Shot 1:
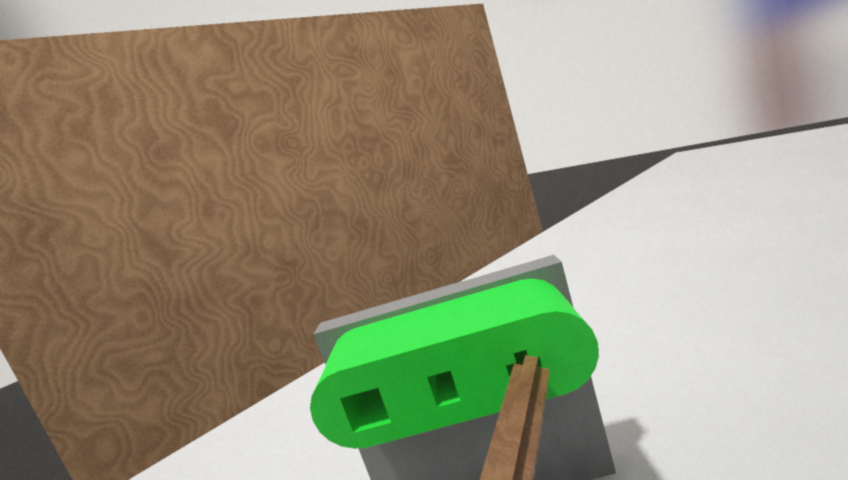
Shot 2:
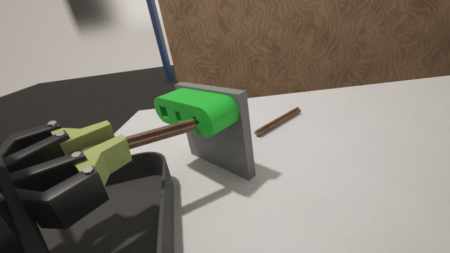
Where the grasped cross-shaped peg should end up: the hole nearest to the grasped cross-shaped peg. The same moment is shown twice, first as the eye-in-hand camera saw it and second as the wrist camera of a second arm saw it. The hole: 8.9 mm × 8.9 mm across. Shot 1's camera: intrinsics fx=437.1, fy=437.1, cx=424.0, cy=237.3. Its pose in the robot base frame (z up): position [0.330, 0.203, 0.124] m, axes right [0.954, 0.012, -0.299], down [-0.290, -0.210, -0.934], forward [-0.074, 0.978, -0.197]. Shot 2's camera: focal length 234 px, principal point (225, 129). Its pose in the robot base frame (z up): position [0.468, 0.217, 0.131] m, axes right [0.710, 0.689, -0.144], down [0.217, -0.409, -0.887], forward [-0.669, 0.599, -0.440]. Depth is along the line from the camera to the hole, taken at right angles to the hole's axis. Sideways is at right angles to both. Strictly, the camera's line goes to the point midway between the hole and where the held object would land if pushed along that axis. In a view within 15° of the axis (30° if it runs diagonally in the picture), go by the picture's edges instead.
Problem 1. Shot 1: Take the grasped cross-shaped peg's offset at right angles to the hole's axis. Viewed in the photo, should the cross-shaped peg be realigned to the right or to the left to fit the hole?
Left

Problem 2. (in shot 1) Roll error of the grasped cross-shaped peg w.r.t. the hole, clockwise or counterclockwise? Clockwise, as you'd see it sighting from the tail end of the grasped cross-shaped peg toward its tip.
clockwise

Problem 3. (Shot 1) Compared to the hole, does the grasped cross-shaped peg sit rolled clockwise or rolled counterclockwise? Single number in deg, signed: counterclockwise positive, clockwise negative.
-15

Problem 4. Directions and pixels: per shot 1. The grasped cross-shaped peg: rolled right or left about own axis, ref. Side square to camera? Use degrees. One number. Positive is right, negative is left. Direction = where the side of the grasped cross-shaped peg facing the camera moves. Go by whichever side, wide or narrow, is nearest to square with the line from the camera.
-10

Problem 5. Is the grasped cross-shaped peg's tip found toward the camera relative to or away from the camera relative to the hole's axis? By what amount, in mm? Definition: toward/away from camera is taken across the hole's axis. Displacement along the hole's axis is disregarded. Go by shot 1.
away, 0.9 mm

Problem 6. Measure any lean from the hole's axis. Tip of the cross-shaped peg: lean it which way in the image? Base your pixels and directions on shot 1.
Left

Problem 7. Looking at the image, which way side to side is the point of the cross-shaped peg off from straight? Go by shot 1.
Right
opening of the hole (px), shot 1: (524, 366)
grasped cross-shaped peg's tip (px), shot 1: (531, 370)
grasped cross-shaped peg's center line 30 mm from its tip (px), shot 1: (513, 453)
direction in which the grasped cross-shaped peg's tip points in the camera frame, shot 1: [0.34, -0.25, 0.91]
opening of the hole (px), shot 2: (195, 121)
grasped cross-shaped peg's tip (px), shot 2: (195, 124)
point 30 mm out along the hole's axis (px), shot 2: (160, 139)
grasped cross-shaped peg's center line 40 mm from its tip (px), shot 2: (138, 140)
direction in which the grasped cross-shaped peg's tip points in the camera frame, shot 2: [0.89, -0.28, 0.36]
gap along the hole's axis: 1.5 mm
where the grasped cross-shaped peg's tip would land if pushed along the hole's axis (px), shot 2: (196, 123)
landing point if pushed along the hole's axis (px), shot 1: (530, 367)

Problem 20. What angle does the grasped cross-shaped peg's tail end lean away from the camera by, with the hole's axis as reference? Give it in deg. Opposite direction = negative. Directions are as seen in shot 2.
+16

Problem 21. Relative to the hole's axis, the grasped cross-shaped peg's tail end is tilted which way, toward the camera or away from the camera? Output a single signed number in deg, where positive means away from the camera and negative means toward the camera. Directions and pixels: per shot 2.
+16

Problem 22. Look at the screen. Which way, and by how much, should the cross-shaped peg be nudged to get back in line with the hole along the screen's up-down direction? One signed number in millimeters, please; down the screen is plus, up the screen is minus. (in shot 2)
-1.3 mm

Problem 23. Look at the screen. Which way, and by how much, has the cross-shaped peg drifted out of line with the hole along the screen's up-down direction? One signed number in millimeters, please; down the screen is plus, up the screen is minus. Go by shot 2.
+1.3 mm
